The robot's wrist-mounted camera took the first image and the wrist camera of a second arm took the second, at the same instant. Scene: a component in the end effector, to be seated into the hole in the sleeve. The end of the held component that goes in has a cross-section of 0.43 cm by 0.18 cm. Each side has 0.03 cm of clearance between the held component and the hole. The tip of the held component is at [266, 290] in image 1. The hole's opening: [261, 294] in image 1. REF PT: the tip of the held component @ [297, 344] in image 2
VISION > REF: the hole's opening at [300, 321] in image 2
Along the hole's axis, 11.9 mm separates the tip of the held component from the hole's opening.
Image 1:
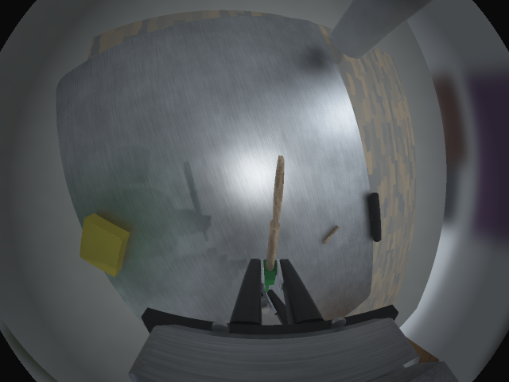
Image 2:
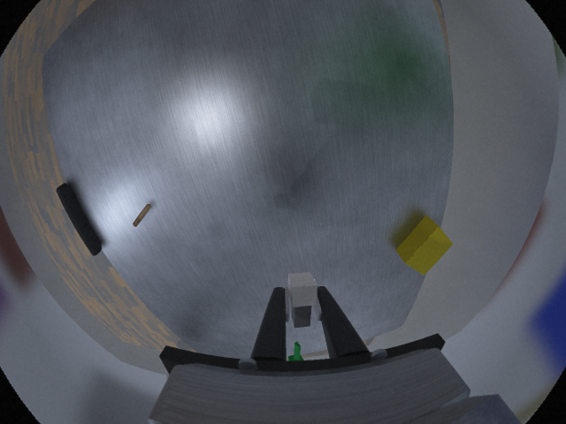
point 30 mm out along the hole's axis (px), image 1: [263, 269]
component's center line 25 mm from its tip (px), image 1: [269, 266]
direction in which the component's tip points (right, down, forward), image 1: [-0.02, 0.88, 0.47]
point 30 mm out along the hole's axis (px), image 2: [298, 359]
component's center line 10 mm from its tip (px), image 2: [296, 356]
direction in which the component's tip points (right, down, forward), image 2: [0.00, -0.99, -0.14]
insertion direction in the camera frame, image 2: [0.00, -0.99, -0.14]
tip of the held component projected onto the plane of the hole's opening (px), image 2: [298, 327]
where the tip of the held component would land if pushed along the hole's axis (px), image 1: [265, 298]
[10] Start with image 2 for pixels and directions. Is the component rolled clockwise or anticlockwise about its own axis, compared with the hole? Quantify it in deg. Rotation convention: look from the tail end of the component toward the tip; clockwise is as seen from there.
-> Can't tell exactly from this view: somewhere between 50.0° clockwise and 7.0° clockwise. I'd look again from closer, or from another side.
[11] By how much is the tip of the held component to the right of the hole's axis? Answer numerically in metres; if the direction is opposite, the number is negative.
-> -0.0009
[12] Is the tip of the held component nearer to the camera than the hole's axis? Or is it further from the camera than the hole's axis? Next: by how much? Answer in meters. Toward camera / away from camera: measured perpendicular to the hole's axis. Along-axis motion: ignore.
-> 0.0046 m nearer
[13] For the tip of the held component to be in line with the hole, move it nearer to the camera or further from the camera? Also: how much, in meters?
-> 0.0046 m further
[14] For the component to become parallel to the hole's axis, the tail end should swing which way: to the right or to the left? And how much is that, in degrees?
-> 0.0°
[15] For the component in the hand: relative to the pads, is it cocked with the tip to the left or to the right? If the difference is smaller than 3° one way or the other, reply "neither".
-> neither
